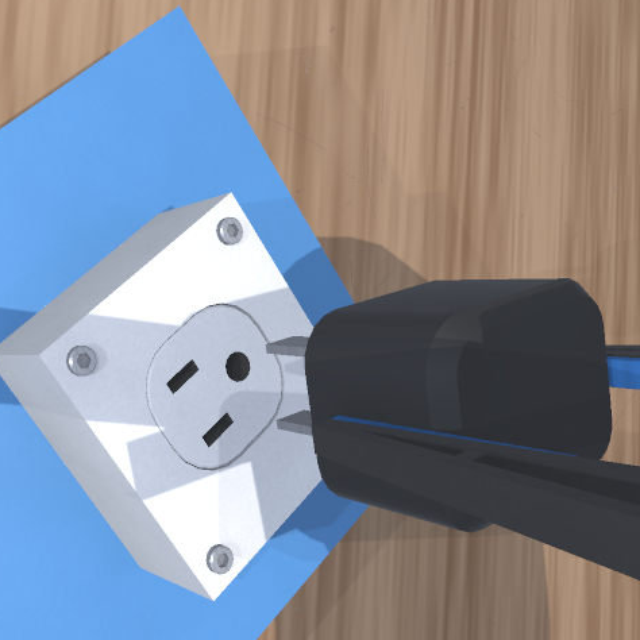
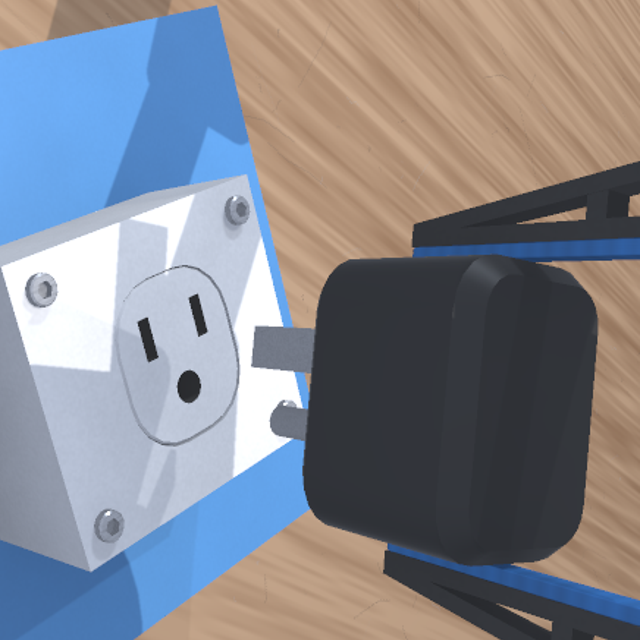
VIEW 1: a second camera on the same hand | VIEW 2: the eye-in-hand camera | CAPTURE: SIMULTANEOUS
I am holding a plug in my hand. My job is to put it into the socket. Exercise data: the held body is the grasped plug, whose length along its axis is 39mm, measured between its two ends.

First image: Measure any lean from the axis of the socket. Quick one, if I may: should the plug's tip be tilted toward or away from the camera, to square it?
Away

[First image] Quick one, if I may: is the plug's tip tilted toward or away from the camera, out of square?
Toward

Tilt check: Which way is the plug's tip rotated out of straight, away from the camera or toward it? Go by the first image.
The tip is rotated 4° toward the camera.

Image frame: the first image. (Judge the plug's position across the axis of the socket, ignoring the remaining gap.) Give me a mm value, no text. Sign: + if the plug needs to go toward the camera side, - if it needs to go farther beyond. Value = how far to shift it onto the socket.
3

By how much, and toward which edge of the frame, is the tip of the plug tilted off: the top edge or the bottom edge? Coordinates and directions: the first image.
4° toward the top edge

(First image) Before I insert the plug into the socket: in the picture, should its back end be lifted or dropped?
Lifted

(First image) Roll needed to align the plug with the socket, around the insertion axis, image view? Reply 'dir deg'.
ccw 25

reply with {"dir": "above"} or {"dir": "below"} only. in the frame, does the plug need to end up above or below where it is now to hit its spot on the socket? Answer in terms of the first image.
{"dir": "below"}
